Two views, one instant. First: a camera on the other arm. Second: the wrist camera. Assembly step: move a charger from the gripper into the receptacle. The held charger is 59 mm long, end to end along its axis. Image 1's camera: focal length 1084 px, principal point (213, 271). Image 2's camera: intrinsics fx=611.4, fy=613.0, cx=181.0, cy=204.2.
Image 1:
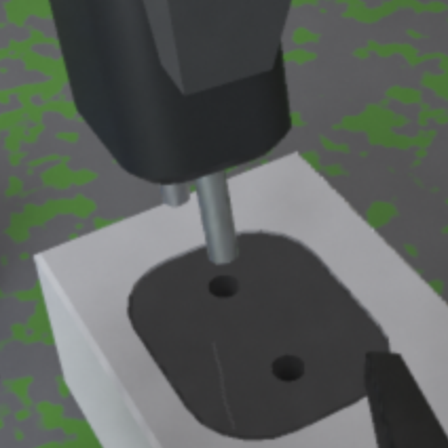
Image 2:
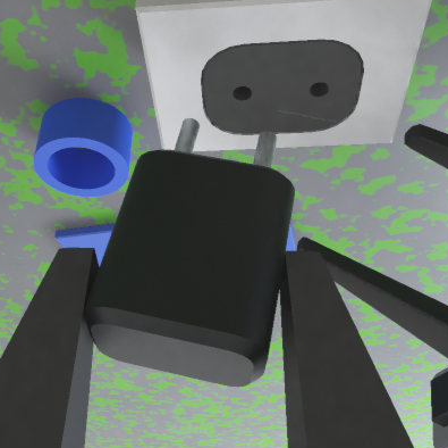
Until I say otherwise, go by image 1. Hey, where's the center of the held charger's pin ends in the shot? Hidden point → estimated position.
(199, 228)
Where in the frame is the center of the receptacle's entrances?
(255, 325)
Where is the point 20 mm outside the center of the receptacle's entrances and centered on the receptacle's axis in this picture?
(249, 225)
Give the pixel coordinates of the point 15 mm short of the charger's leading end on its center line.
(182, 138)
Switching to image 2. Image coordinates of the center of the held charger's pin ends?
(229, 129)
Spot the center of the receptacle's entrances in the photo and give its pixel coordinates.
(280, 91)
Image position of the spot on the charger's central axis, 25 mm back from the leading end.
(208, 212)
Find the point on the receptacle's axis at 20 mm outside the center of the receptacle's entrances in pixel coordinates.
(286, 153)
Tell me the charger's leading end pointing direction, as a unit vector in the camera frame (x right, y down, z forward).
[0.23, -0.80, 0.55]
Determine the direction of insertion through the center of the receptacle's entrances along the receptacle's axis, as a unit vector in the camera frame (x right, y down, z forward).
[0.03, -0.82, 0.57]
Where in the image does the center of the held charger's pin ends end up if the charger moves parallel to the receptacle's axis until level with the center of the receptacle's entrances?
(228, 98)
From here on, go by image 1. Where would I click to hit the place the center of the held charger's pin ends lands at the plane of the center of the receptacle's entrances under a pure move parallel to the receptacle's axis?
(204, 276)
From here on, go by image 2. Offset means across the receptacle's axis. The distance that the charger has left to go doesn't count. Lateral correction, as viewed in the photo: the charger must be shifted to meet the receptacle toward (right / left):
Right
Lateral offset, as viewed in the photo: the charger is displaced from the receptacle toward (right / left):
Left
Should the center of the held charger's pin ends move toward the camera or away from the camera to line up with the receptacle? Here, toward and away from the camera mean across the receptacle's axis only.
Toward
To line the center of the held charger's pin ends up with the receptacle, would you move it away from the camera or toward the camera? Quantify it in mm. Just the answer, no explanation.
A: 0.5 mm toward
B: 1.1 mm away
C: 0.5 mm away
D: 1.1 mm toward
D
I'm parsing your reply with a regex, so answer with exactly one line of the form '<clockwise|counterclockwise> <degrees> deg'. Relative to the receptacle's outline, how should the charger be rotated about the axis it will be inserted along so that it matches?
counterclockwise 5 deg
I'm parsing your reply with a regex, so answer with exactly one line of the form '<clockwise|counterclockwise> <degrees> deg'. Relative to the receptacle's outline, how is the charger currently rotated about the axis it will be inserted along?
clockwise 5 deg
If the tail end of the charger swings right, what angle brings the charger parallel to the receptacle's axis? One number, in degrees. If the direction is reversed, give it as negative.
12
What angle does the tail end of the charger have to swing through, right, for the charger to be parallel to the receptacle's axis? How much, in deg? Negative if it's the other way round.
12
